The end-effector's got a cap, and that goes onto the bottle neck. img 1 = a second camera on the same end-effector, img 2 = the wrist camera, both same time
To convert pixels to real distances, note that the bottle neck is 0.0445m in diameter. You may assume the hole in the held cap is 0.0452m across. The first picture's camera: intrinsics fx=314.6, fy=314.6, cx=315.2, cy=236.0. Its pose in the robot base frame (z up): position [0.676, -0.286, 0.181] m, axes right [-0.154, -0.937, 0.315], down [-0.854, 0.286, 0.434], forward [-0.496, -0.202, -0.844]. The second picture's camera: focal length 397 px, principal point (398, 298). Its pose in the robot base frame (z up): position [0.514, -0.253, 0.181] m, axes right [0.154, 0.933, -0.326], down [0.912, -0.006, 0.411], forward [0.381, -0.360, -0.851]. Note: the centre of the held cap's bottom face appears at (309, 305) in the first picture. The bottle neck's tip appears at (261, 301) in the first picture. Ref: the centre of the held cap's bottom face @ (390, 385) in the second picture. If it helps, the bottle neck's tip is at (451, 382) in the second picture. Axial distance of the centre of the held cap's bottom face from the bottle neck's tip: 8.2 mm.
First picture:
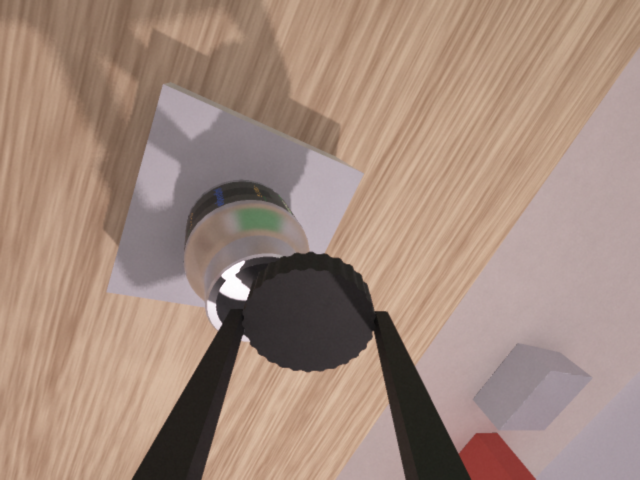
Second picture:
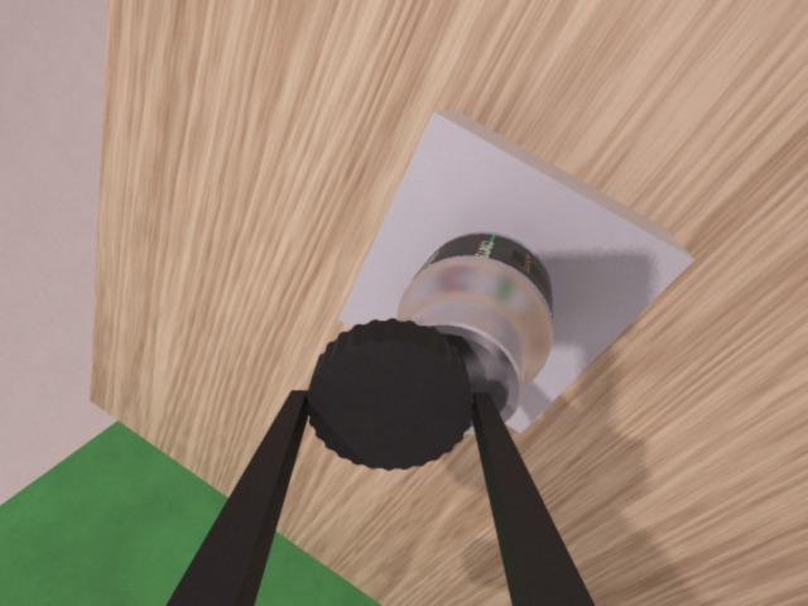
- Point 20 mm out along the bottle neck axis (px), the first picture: (271, 335)
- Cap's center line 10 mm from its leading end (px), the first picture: (309, 322)
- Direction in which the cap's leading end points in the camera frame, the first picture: [0.01, -0.45, 0.90]
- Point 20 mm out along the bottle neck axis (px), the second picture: (436, 424)
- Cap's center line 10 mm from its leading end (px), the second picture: (390, 407)
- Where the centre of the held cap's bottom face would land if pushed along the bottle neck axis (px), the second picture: (399, 371)
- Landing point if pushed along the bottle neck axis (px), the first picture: (304, 293)
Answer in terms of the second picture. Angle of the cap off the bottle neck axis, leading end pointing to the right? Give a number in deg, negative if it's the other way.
-18
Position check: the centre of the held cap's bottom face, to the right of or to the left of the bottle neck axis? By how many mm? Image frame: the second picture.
Left, 17.3 mm
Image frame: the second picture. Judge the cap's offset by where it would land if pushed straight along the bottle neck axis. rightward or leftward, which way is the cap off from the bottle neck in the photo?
leftward
